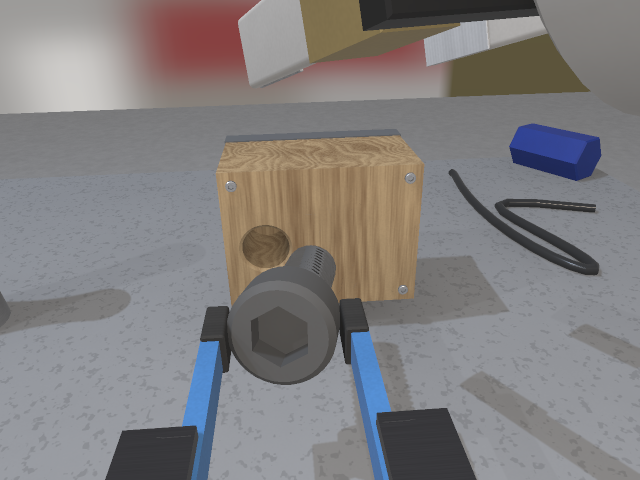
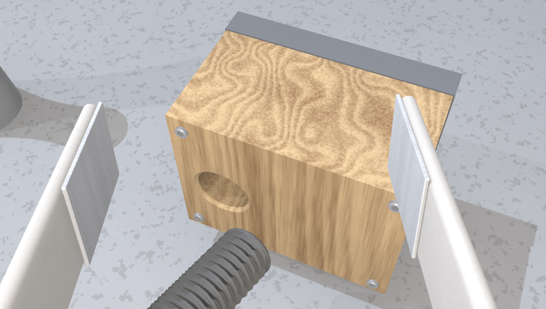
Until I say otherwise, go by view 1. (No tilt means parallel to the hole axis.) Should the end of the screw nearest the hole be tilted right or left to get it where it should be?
left

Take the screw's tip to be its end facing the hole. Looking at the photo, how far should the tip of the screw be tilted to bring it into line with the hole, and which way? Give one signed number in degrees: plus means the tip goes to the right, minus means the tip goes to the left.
-11°

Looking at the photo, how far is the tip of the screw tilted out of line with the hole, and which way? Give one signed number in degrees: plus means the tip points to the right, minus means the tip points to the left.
11°

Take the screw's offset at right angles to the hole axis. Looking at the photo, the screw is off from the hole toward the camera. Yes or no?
No

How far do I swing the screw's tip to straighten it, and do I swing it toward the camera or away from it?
13°, toward the camera

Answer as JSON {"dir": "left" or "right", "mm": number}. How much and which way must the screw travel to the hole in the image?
{"dir": "left", "mm": 18.6}

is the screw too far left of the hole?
no
